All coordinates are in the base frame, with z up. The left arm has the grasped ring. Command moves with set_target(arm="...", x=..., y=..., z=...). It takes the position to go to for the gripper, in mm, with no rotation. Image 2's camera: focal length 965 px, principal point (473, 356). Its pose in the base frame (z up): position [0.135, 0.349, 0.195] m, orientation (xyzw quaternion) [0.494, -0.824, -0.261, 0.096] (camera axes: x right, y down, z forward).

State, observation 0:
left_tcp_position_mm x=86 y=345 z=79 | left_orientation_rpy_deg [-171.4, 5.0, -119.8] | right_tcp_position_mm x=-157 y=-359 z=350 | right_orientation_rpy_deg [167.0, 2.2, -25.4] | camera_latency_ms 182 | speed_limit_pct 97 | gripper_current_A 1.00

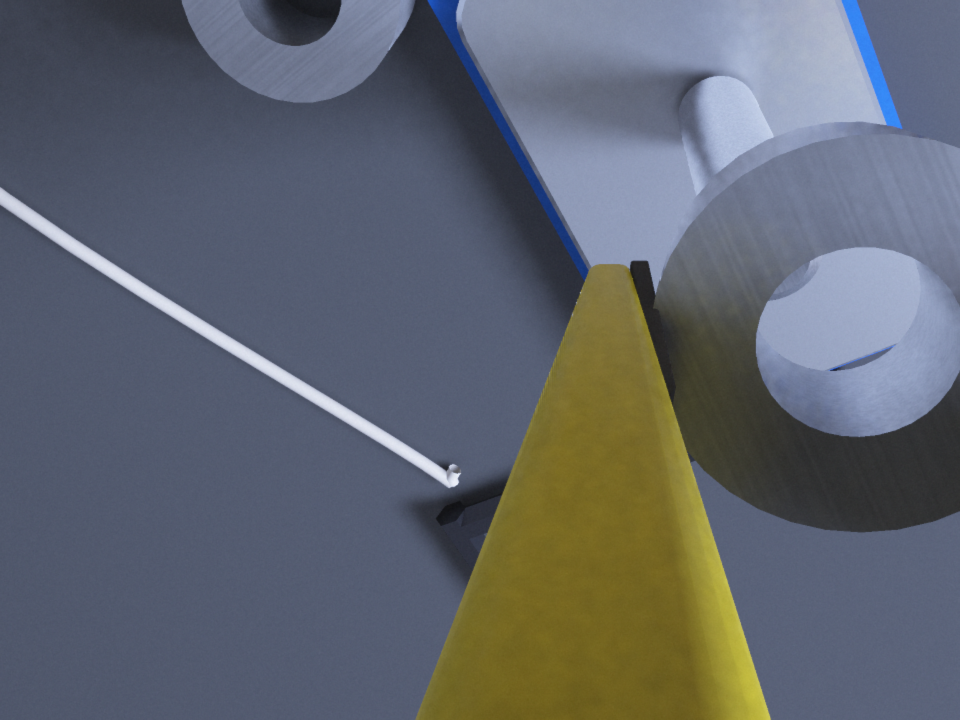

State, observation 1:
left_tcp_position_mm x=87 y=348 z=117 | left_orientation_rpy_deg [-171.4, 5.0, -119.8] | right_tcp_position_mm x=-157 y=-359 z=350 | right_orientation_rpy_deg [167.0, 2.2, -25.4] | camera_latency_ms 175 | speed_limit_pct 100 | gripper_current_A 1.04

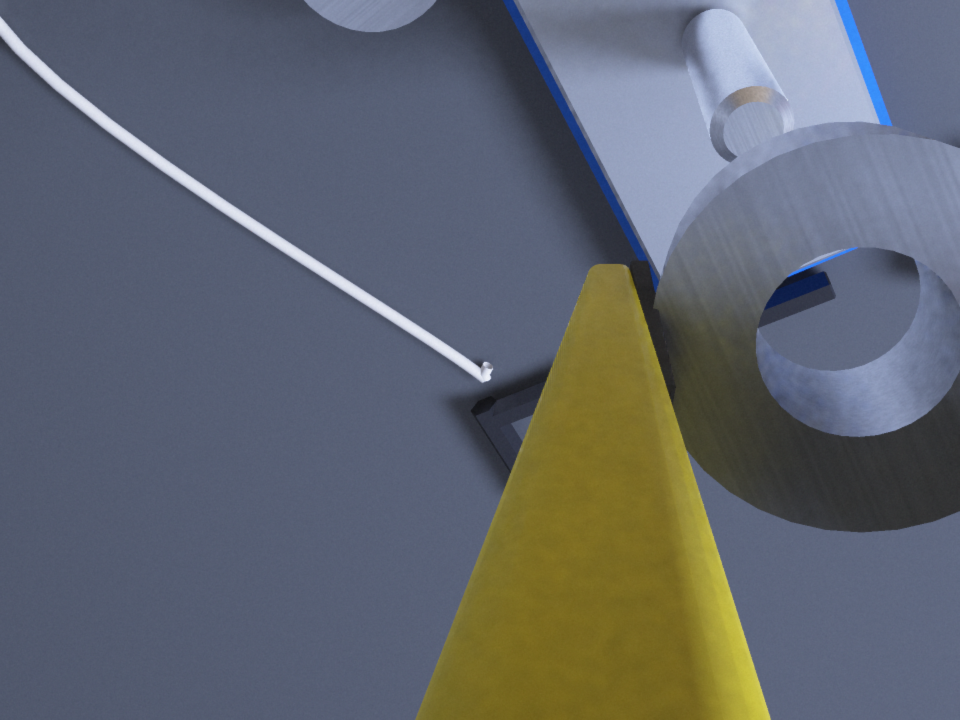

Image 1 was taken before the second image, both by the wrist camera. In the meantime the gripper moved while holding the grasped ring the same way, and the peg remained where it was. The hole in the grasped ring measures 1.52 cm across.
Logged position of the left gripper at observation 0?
x=86 y=345 z=79
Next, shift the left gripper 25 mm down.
set_target(arm="left", x=87, y=348, z=92)
